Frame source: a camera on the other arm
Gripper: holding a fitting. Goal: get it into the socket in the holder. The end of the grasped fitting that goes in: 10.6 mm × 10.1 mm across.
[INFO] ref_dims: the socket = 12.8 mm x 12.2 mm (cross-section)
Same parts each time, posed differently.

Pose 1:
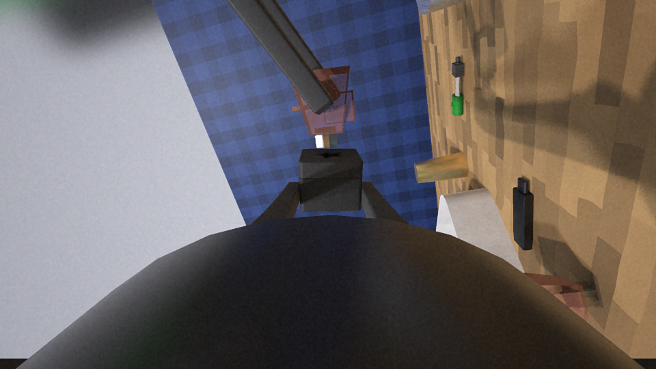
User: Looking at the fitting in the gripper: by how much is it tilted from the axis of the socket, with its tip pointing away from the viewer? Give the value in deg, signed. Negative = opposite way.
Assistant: -5

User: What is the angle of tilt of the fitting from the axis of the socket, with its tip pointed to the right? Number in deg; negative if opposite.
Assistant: 6

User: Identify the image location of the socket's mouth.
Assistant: (330, 154)

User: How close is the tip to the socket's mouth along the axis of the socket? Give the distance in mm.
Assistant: 3.3 mm

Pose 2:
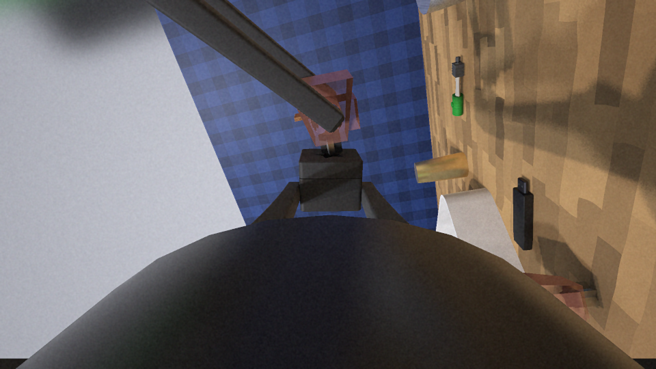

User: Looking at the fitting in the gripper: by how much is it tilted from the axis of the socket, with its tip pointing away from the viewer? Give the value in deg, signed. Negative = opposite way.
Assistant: 11

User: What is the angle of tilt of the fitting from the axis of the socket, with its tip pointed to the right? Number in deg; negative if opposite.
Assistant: 10

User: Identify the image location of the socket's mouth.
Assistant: (330, 154)

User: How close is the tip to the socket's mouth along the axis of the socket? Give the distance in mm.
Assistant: 1.3 mm

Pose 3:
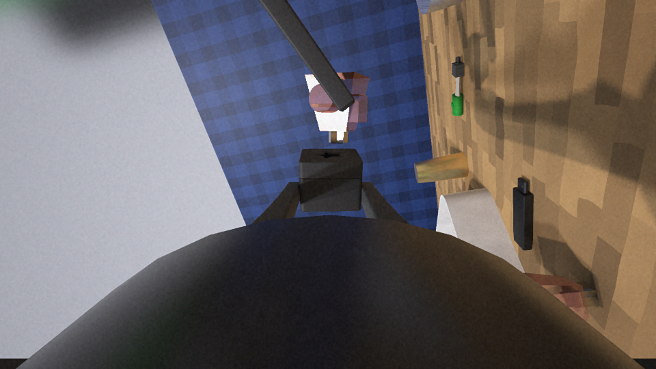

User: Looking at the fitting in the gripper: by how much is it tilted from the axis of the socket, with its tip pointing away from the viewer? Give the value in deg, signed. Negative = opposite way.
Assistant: -6

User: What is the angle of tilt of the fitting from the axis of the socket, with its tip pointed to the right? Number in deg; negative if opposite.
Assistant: 0

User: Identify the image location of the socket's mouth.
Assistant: (330, 154)

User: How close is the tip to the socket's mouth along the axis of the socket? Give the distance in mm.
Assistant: 2.2 mm

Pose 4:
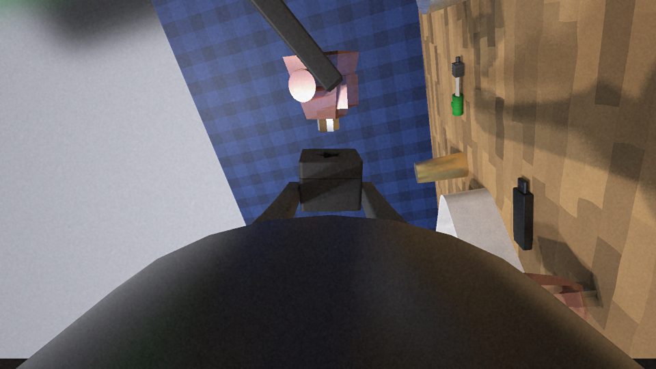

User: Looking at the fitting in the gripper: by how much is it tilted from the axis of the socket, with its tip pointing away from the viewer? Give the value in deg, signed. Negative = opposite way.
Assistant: 2

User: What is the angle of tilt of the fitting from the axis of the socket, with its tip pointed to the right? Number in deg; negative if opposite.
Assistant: 5

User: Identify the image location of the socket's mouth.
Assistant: (330, 154)

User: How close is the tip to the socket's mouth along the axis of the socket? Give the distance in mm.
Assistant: 10.8 mm

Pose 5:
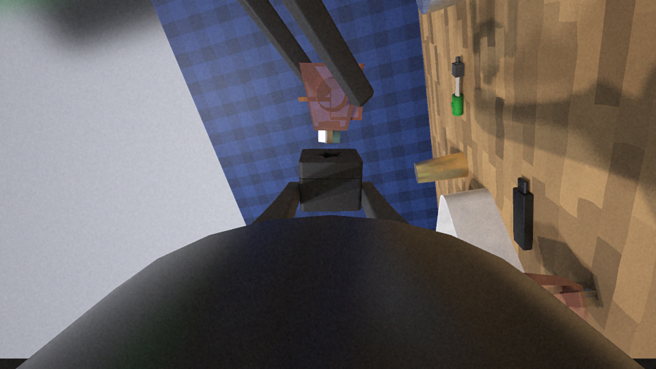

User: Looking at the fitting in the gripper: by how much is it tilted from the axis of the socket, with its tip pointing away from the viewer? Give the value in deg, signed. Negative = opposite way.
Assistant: 0

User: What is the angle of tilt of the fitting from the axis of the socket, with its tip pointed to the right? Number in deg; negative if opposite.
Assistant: 0

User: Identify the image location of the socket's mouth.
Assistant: (330, 154)

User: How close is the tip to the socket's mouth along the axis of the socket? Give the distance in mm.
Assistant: 6.1 mm

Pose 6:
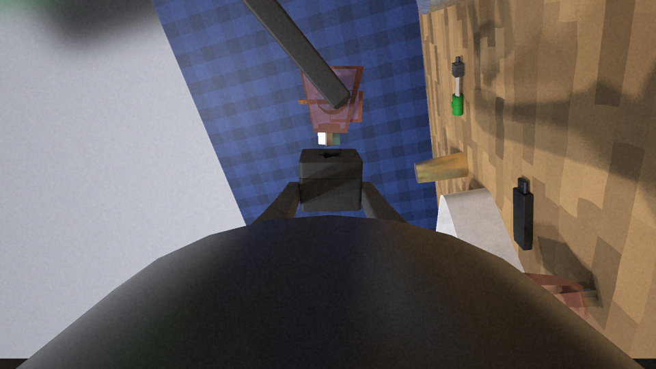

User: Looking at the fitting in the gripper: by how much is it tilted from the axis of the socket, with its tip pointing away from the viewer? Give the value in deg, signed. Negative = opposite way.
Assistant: 0

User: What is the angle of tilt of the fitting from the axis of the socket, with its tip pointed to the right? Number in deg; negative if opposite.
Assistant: 0

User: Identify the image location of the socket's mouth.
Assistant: (330, 154)

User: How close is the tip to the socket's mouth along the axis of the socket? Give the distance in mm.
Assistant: 5.0 mm
